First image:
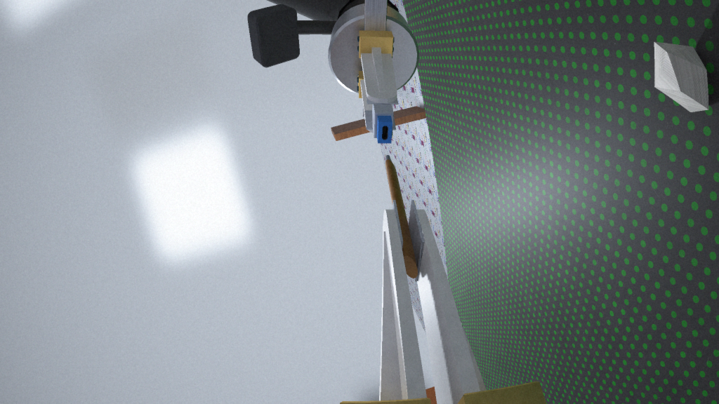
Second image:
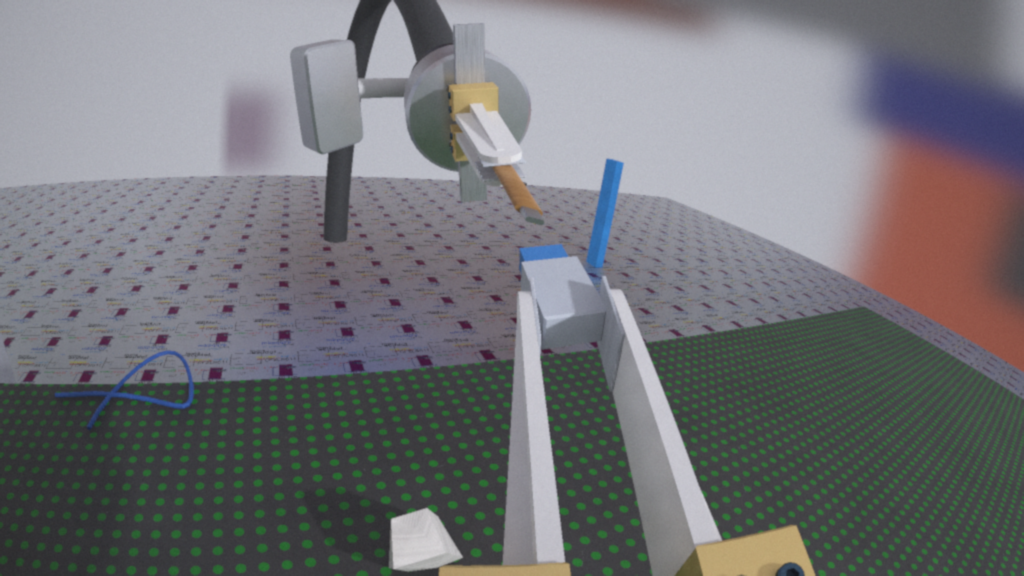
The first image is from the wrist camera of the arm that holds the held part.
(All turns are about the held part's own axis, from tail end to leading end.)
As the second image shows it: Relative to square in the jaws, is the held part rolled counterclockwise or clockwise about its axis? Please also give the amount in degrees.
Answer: clockwise, 22 deg
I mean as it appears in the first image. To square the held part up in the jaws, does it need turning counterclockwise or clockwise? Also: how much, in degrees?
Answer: clockwise, 22 deg
